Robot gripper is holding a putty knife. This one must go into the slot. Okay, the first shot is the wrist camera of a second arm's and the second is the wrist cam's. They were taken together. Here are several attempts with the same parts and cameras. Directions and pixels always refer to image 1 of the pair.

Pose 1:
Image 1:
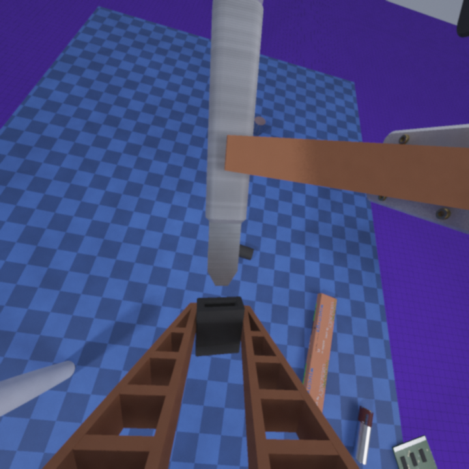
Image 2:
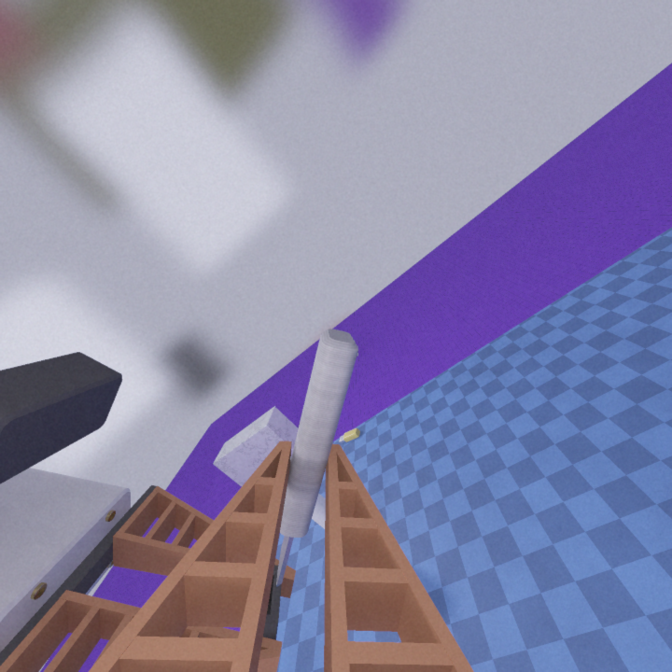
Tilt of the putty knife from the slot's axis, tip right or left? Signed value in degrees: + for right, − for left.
1
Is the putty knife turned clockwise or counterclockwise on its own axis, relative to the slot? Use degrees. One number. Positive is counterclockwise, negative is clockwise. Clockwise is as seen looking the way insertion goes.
-1
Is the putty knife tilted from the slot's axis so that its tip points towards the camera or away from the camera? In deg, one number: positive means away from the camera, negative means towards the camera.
-6
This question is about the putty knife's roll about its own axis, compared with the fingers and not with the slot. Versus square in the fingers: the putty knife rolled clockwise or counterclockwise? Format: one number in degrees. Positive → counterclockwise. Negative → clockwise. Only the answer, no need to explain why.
3
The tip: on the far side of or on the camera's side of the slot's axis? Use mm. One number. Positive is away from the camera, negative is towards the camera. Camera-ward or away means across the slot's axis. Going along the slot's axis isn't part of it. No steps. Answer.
3.0
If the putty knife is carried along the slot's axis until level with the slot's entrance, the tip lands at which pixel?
[220, 299]
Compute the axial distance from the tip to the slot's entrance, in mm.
8.3 mm

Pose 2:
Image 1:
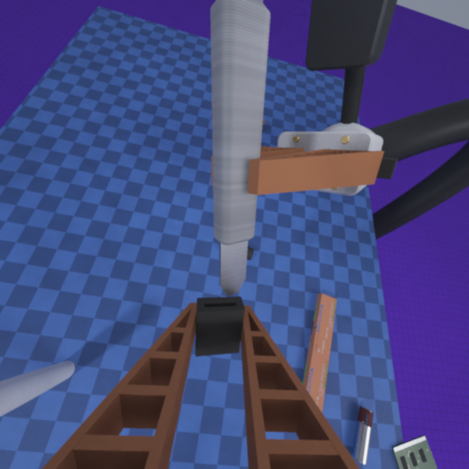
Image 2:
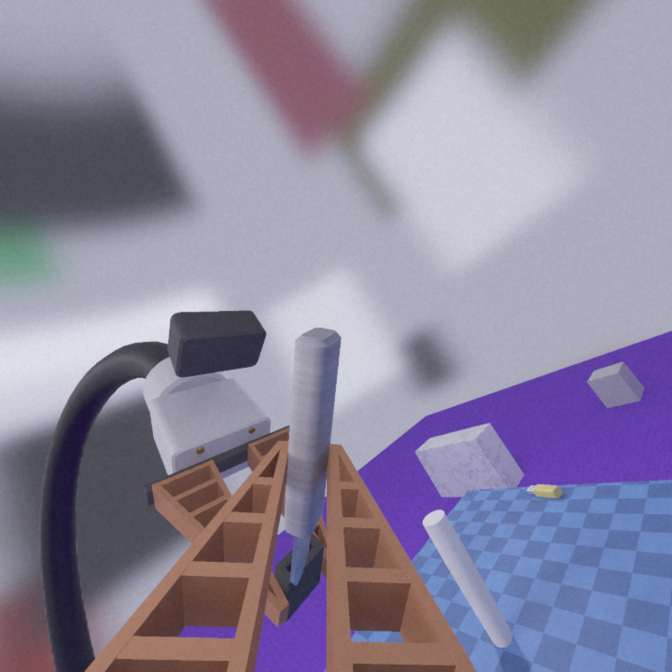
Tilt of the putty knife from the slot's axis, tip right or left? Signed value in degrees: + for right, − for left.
3
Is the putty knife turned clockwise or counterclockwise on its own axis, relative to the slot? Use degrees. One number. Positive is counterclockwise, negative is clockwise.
20
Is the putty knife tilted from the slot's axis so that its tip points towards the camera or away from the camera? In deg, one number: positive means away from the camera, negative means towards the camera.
4
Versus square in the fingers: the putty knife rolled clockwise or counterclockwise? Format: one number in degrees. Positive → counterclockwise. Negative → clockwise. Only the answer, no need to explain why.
-21
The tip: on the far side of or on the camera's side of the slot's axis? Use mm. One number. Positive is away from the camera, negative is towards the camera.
7.8
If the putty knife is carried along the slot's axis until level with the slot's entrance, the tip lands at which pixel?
[232, 294]
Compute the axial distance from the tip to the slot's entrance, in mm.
0.4 mm

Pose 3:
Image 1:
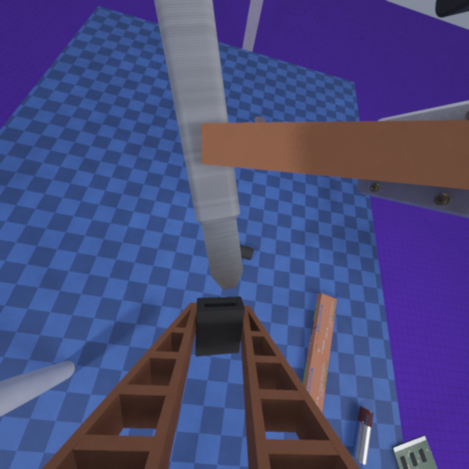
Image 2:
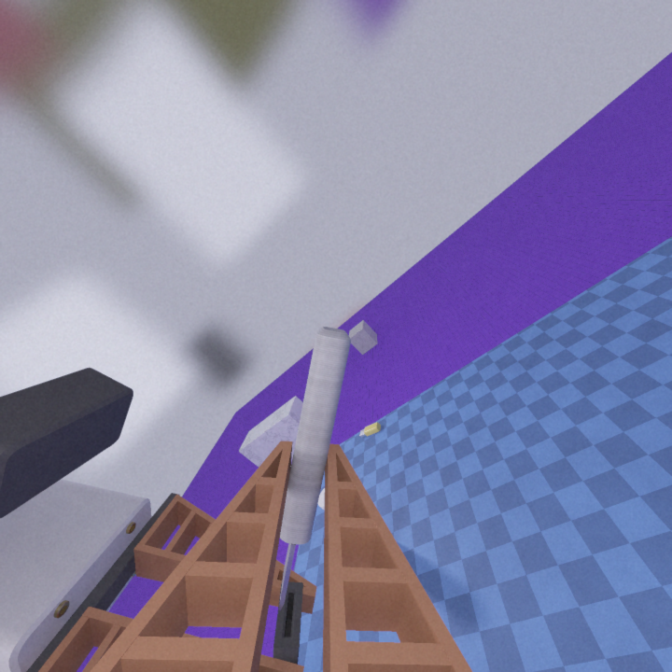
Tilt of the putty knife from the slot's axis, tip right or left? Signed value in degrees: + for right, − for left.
13
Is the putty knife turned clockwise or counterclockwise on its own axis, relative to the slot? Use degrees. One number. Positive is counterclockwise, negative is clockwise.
0
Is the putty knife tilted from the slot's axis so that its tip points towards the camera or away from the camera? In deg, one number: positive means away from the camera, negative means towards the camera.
-4
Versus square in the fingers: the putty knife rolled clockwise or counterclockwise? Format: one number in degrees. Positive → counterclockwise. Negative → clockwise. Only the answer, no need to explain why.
1
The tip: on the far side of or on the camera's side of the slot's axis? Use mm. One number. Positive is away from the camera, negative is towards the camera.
-3.2
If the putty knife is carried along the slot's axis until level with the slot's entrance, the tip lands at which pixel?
[227, 308]
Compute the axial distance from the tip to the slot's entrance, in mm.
11.4 mm
